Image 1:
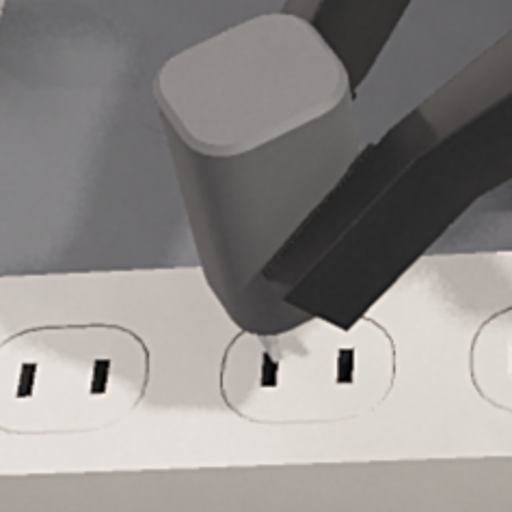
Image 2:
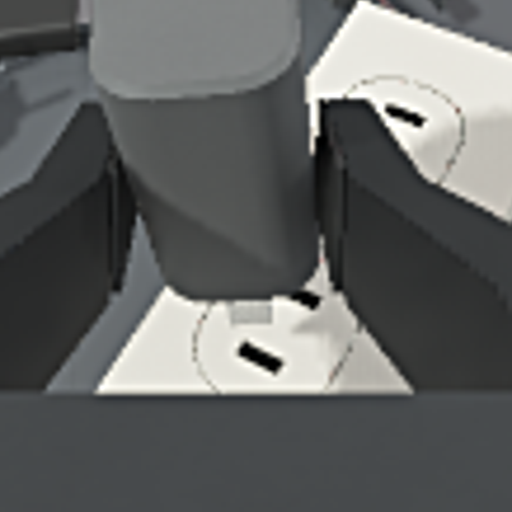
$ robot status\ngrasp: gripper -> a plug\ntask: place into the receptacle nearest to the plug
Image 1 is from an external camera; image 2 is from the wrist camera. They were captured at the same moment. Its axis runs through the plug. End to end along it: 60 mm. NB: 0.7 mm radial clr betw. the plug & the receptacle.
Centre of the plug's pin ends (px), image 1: [305, 331]
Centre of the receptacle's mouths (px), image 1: [307, 367]
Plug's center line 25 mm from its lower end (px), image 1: [283, 234]
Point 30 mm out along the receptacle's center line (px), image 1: [282, 247]
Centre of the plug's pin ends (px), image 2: [251, 283]
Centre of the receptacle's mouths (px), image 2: [279, 325]
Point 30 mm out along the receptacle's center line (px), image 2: [275, 229]
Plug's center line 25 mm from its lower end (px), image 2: [231, 188]
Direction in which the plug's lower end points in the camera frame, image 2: [0.14, 0.60, 0.79]
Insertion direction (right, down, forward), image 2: [0.08, 0.58, 0.81]
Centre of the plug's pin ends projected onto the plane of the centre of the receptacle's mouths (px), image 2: [254, 323]
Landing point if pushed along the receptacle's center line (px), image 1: [316, 384]
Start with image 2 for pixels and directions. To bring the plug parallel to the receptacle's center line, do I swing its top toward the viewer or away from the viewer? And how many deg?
2° toward
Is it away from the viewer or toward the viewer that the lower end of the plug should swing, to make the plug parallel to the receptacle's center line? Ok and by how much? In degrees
2° away
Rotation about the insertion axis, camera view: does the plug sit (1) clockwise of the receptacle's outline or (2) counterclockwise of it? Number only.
2
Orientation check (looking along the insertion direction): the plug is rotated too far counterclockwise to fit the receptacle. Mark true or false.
True
